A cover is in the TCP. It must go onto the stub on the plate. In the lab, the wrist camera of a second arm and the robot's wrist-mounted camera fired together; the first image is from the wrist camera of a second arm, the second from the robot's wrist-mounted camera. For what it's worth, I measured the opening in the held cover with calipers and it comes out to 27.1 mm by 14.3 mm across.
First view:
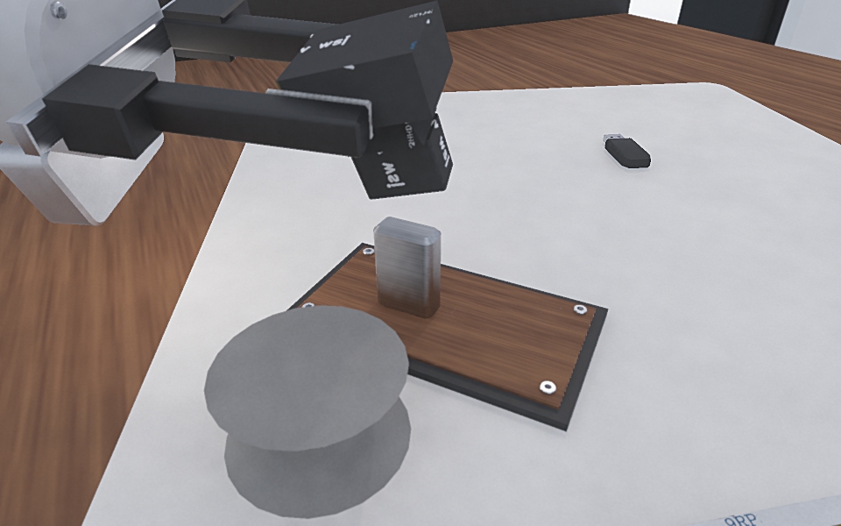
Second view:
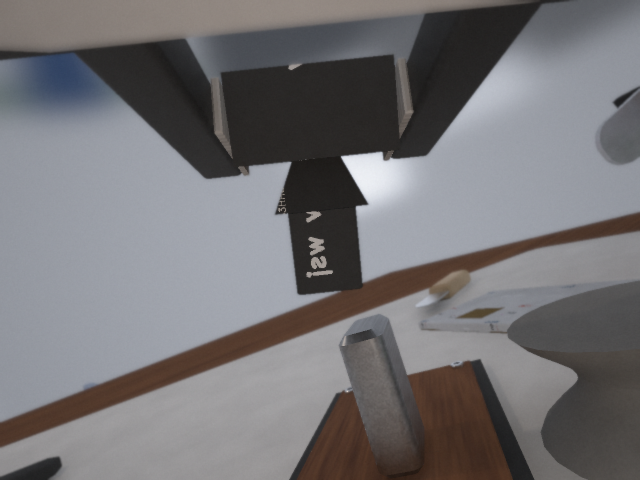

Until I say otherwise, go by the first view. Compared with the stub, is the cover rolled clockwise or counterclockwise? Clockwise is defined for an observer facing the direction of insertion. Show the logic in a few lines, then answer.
Across its bottom, its midline runs from (374, 186) to (450, 176)
Matched to the stub, that would run from (377, 181) to (447, 182)
So it's rolled about 13° counterclockwise
Final answer: Counterclockwise

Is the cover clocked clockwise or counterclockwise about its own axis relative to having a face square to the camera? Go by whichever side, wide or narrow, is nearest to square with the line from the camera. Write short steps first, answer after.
Across its bottom, its midline runs from (374, 186) to (450, 176)
Square to the camera, that would run from (373, 196) to (449, 167)
So it's rolled about 24° clockwise
Final answer: Clockwise

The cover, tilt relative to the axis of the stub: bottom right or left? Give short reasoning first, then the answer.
Bottom at (411, 181)
50 mm back along its center line: (362, 50)
If it were straight, that would be at (408, 36)
The difference has a component of 45.7 px left
At about 3.21 px/mm, that's 45.7 / 3.21 = 14.2 mm
Its upper end leans asin(14.2 / 50) = 16° that way, so its bottom points right
Final answer: Right

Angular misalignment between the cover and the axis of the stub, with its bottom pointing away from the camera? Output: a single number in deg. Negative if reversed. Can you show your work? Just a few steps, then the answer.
If it were straight, the cover would be seen about 65° from end-on
It's seen about 58° from end-on
Its upper end leans 65 - 58 = 7° closer to the camera, so its bottom points farther from the camera
Final answer: 7

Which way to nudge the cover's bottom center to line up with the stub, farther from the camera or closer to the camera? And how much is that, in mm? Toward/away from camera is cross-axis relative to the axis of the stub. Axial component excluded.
Closer, 5.2 mm

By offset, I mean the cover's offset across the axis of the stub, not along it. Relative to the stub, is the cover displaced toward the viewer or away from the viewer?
Away from the viewer
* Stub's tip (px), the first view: (406, 226)
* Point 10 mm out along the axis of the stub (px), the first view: (406, 202)
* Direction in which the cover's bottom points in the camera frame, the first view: [0.29, 0.71, 0.64]
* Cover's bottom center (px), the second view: (327, 276)
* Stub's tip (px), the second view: (363, 324)
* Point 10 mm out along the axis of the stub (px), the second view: (352, 290)
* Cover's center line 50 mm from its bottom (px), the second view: (309, 95)
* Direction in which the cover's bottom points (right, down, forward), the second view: [0.10, 0.98, 0.19]
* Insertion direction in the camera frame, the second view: [0.30, 0.95, -0.06]
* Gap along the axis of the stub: 15.9 mm
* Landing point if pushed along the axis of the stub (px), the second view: (344, 329)
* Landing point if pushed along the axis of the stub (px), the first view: (412, 219)

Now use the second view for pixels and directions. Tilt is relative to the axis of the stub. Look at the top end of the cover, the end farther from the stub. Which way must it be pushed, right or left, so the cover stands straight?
Left

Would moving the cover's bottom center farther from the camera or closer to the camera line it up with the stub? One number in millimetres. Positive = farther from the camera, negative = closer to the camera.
-0.5

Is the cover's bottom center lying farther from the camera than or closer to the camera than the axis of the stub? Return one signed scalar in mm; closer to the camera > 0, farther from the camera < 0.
-0.5
